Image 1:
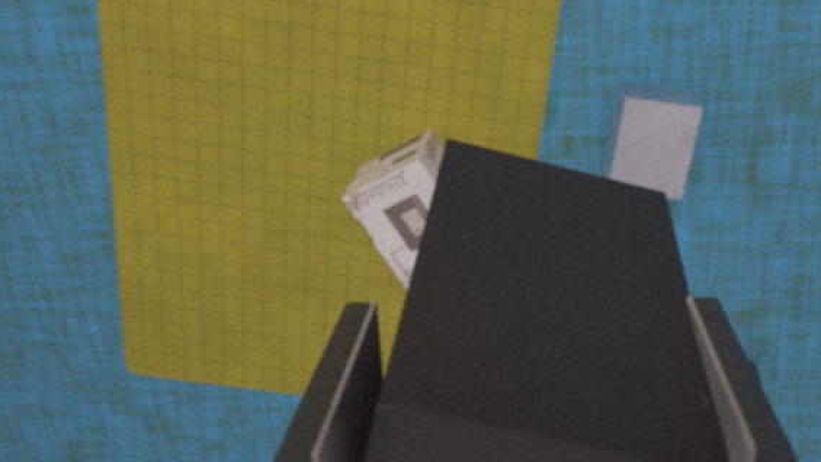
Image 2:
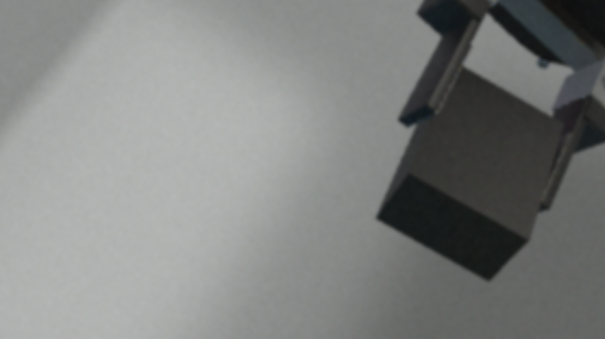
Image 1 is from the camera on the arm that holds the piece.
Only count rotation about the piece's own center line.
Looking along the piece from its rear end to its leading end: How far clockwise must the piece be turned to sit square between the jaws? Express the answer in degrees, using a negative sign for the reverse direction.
-16

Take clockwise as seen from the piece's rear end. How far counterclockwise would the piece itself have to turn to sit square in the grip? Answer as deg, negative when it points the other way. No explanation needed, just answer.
16

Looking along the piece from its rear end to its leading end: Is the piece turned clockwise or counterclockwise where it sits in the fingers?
clockwise

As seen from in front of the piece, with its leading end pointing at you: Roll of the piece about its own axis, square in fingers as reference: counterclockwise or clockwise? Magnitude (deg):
counterclockwise, 16°
